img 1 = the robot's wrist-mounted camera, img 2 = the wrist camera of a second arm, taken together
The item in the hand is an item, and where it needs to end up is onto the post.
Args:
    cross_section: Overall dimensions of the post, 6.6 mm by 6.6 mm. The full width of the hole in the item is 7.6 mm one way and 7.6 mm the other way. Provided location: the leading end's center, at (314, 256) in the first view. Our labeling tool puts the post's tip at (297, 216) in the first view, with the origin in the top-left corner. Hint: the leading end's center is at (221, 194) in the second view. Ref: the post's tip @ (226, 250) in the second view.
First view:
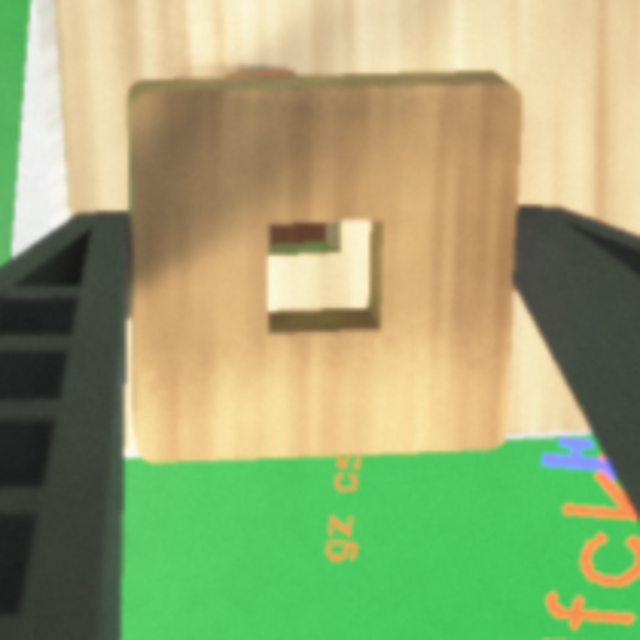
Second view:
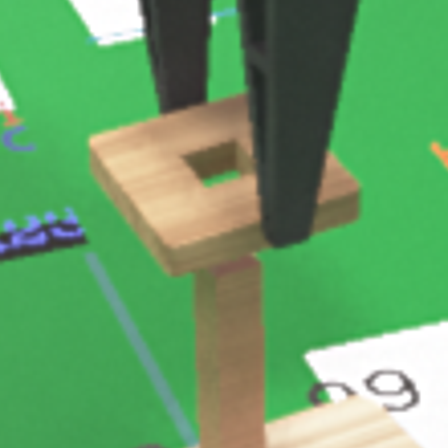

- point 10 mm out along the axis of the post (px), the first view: (308, 251)
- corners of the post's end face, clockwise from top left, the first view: (268, 190), (324, 187), (326, 241), (270, 244)
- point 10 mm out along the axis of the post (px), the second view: (224, 183)
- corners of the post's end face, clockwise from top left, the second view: (204, 247), (233, 238), (248, 253), (219, 262)
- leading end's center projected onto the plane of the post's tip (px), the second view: (223, 253)
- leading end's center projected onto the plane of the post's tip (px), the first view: (303, 224)
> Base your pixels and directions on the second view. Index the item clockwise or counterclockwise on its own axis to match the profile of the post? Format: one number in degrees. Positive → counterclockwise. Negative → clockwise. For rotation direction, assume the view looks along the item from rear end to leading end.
2
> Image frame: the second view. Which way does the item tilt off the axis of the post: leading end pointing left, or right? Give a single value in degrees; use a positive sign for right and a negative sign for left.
0
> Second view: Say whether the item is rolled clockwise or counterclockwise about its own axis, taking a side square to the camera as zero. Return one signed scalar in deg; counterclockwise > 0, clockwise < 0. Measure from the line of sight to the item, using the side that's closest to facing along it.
24
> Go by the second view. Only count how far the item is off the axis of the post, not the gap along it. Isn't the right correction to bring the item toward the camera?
No
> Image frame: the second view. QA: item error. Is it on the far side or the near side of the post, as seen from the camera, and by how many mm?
Near side, 0.7 mm
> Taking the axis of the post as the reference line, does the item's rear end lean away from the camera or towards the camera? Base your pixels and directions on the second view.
towards
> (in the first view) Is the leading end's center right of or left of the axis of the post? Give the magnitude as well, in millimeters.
right, 0.5 mm
